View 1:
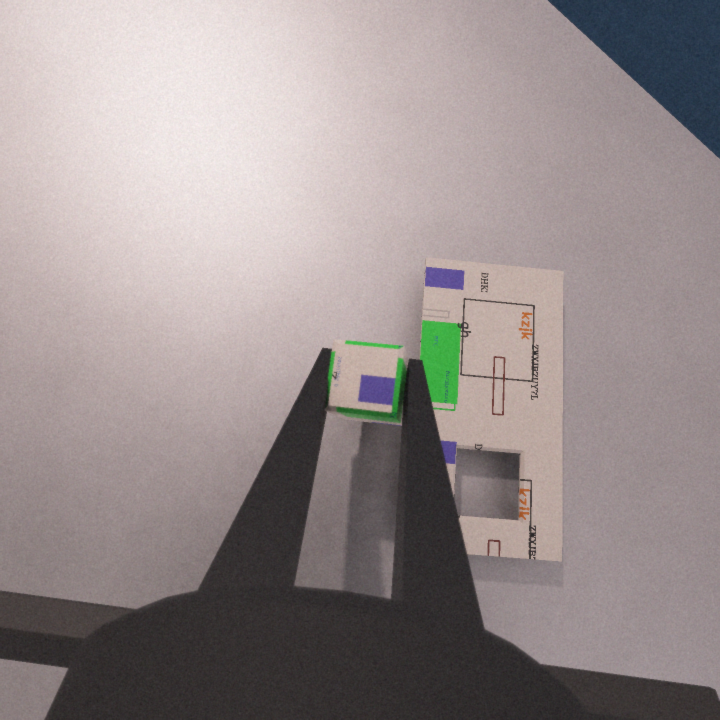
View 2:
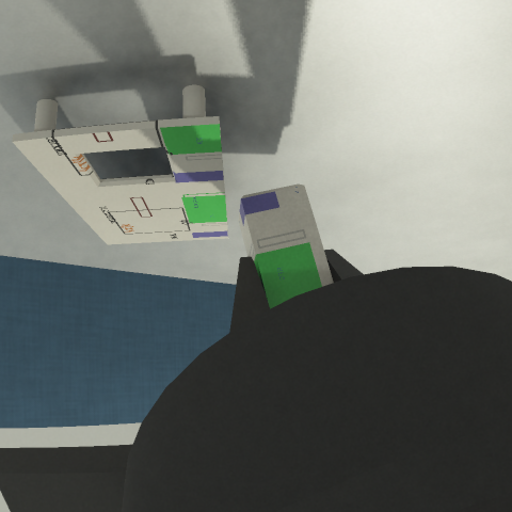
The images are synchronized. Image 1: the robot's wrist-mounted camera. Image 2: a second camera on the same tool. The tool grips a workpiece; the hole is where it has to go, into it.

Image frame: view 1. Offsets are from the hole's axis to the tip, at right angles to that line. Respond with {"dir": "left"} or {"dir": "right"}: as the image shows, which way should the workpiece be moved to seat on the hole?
{"dir": "right"}
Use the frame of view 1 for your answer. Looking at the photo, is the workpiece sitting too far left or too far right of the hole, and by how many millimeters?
Too far left, 33.0 mm
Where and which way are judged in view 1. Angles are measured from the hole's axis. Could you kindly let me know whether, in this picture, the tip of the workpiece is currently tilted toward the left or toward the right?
The tip is tilted toward the right.
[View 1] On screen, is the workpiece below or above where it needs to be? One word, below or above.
above
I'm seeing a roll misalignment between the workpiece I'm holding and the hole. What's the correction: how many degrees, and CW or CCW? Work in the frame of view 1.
3° CCW
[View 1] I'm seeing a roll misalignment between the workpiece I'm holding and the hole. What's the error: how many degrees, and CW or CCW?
3° CW
